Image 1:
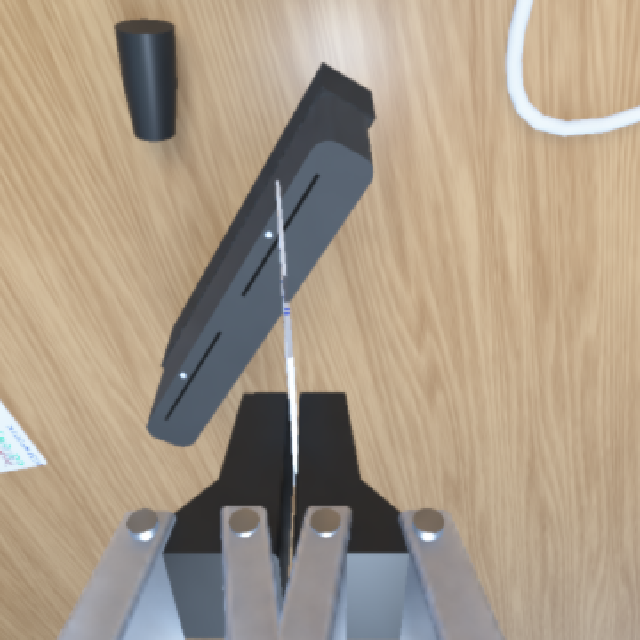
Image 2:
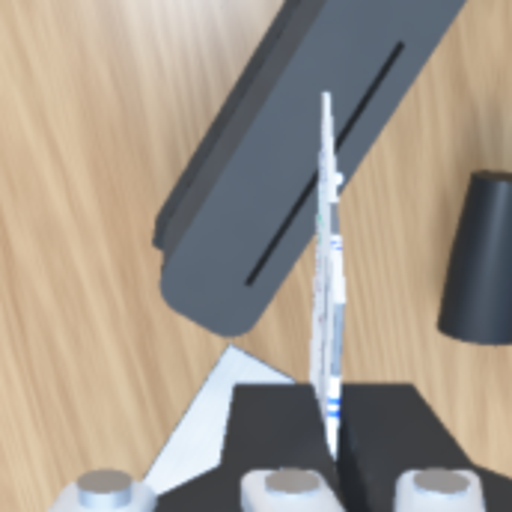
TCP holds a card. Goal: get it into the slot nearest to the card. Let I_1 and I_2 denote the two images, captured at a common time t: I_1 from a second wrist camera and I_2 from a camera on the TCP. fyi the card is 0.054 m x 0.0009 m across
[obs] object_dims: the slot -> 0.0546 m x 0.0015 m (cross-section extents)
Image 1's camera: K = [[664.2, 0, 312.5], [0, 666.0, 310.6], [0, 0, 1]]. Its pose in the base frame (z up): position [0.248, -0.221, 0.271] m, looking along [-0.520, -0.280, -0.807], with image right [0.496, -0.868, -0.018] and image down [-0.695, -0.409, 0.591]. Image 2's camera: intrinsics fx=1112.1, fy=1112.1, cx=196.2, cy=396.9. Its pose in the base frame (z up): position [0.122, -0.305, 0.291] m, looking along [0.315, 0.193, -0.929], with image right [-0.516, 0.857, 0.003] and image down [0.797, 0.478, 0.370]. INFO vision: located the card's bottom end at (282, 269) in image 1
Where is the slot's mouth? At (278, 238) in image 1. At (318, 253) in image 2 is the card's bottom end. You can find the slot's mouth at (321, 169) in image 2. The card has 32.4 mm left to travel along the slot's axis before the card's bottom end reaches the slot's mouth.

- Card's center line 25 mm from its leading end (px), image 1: (285, 312)
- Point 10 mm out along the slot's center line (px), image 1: (276, 254)
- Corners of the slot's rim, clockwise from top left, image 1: (314, 175), (319, 177), (245, 295), (241, 293)
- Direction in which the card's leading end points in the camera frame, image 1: [-0.07, -0.50, 0.86]
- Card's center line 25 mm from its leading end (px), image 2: (319, 311)
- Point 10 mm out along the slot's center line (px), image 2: (327, 178)
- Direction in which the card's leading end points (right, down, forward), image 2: [0.09, -0.46, 0.88]
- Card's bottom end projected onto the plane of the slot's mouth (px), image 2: (301, 212)
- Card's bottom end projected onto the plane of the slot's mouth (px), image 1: (287, 216)
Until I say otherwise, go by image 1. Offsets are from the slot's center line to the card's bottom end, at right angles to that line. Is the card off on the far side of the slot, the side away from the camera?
No
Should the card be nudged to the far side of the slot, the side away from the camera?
Yes
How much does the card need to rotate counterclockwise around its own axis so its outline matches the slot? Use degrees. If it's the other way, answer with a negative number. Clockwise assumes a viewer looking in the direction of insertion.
-31
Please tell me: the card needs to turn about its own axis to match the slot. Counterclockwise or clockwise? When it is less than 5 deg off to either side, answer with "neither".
Clockwise
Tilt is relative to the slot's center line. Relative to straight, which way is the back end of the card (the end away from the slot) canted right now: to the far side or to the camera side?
Camera side
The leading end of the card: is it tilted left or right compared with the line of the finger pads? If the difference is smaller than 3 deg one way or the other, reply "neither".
Left
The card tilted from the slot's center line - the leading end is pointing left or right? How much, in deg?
4 deg left
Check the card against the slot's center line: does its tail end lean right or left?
Right
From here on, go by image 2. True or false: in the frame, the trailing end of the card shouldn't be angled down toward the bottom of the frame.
True
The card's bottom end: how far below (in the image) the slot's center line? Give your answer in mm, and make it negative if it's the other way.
+8
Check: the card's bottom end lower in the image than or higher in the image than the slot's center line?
Lower
